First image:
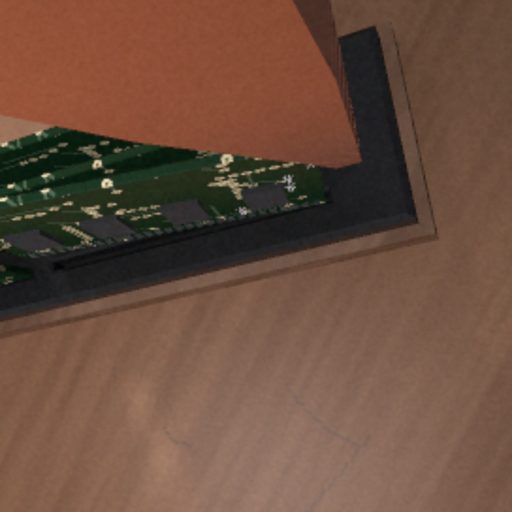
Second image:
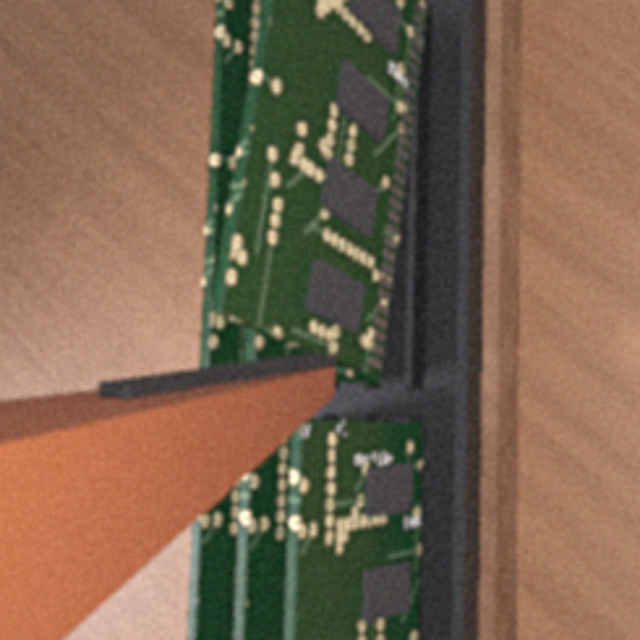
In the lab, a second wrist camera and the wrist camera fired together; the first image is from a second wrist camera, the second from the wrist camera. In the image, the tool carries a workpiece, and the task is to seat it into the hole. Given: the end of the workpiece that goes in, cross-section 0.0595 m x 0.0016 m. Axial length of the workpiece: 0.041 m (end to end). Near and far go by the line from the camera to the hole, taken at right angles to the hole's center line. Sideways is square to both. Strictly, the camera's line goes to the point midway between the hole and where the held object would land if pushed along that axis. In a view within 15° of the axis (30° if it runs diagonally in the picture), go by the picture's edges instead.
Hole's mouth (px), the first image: [181, 233]
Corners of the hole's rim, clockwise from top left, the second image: [417, 14], [428, 13], [421, 382], [409, 382]

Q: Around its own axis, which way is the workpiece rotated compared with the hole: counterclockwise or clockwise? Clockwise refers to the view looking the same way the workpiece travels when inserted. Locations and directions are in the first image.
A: Clockwise

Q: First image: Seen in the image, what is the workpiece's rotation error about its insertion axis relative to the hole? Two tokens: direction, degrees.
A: clockwise 2
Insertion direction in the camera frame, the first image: [0.40, 0.03, 0.92]
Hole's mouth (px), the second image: [419, 194]
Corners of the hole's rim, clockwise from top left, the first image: [53, 261], [324, 190], [326, 200], [55, 270]
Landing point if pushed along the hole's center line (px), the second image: [419, 193]
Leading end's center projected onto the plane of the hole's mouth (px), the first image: [181, 232]
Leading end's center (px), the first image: [169, 228]
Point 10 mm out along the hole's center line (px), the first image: [163, 226]
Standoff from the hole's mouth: 0.0066 m
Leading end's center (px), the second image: [400, 185]
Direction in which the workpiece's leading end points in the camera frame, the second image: [0.50, 0.28, 0.82]
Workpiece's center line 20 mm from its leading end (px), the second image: [337, 135]
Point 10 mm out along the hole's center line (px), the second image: [390, 181]

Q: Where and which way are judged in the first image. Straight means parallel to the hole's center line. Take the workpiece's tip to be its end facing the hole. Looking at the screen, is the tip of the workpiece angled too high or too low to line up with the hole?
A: Too low

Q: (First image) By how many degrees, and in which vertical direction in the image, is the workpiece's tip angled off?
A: 5° down

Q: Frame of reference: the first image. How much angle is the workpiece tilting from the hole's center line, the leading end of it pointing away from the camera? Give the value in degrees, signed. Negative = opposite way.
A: 7

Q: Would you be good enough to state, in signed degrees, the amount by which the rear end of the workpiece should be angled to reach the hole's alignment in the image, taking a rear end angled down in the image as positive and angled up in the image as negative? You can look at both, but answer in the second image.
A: +8°

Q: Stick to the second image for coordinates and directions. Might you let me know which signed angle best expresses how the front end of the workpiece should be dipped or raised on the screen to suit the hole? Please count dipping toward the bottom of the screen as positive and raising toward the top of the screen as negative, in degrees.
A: -8°
